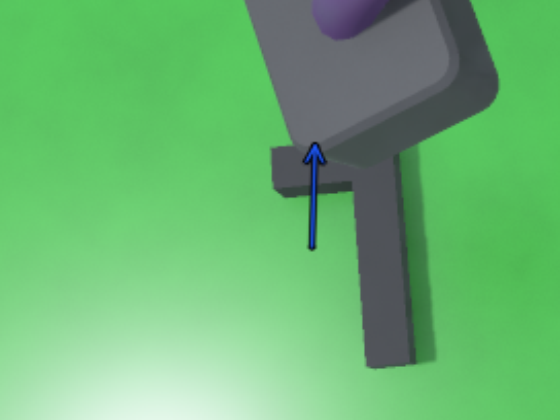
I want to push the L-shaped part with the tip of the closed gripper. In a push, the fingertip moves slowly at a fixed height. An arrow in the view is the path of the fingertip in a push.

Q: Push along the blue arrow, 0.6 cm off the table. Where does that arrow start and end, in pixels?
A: From [312, 247] to [315, 145]

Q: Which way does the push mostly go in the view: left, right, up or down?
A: up

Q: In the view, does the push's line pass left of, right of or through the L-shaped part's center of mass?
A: Left of it

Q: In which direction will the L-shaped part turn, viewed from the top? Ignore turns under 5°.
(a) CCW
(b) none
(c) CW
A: c
